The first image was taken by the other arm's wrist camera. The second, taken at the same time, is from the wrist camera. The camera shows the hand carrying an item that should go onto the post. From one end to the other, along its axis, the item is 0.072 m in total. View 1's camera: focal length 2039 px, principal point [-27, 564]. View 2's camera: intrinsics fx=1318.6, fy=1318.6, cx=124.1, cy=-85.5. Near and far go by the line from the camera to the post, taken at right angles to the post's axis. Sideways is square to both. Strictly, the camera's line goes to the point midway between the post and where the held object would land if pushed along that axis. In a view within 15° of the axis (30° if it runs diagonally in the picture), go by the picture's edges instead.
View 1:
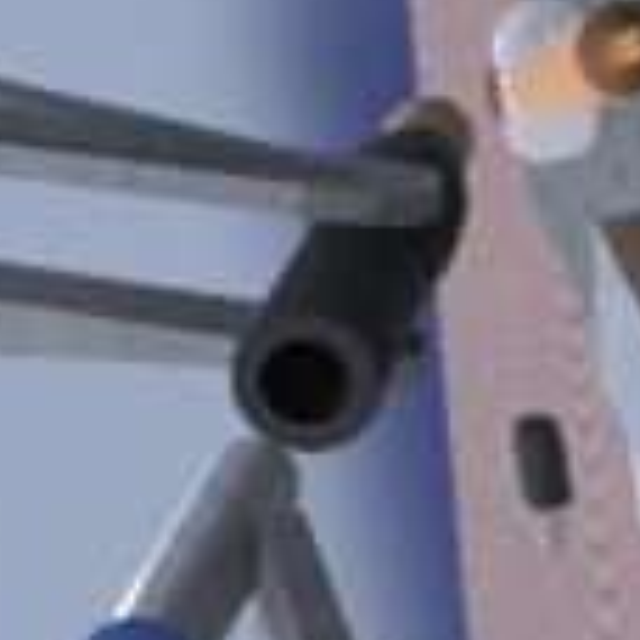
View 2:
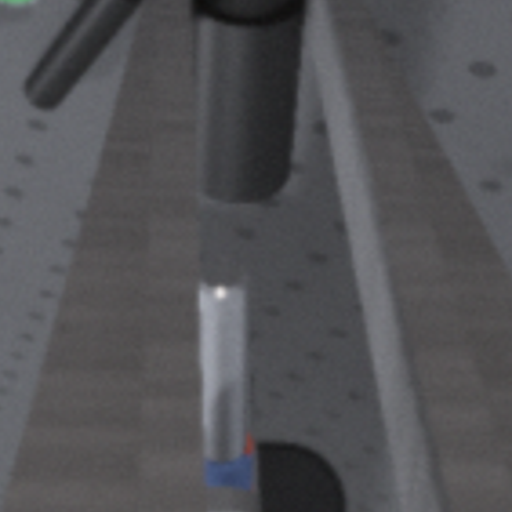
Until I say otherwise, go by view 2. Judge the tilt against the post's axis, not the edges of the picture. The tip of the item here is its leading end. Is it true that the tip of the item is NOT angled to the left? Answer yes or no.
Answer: no
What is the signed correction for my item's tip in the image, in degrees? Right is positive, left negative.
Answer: 2°
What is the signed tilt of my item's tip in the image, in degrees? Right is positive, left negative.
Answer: -2°
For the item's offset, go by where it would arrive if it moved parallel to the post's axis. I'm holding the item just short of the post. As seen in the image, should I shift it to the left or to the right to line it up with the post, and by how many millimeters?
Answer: To the left, 1.8 mm
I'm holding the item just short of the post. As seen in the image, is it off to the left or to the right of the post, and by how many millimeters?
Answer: To the right, 1.8 mm
